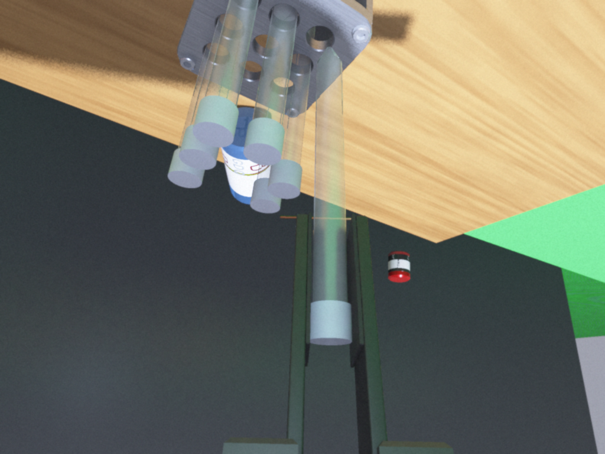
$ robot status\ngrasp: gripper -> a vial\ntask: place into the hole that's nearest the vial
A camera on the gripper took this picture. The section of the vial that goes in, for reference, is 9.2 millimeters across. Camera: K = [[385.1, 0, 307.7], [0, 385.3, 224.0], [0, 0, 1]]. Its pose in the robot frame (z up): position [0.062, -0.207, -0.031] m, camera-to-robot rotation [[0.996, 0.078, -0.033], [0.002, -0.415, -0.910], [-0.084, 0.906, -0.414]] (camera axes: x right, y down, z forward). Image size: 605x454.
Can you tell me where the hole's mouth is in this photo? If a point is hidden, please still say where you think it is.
(319, 39)
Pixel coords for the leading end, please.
(329, 49)
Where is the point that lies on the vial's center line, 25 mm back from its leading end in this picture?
(329, 100)
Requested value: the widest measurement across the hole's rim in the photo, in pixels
28
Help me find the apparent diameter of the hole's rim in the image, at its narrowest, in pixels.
24
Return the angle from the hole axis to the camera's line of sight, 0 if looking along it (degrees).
39.8
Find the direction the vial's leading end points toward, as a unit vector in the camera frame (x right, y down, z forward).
[0.02, -0.90, 0.44]
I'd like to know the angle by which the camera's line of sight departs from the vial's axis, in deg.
39.5
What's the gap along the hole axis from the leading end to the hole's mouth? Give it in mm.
3.5 mm
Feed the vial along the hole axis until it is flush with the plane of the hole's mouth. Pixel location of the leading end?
(329, 42)
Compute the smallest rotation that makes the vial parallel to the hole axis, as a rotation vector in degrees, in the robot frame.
[2, -4, 0]
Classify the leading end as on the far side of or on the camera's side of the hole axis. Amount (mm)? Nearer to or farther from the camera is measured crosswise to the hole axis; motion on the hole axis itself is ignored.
1.1 mm to the far side
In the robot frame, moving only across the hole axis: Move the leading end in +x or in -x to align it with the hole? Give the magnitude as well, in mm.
3.8 mm -x
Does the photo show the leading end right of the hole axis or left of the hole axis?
Right
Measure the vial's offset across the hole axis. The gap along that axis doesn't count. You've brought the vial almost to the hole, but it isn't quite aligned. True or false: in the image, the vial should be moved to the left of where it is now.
True
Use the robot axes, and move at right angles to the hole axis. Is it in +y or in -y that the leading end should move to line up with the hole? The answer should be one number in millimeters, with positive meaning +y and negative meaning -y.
1.3
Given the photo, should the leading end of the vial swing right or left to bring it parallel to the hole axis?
Right
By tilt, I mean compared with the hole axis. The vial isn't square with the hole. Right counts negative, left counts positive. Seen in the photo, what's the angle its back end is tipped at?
-3.5°
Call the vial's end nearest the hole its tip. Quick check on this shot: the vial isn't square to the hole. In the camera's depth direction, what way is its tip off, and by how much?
Away from the camera, 1.7°
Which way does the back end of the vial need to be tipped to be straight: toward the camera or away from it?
The back end needs to be tipped away from the camera.
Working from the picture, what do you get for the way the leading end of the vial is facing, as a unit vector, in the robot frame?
[-0.06, -0.03, -1.00]
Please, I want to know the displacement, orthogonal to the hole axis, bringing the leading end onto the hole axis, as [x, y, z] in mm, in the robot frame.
[-3.8, 1.3, 0.0]
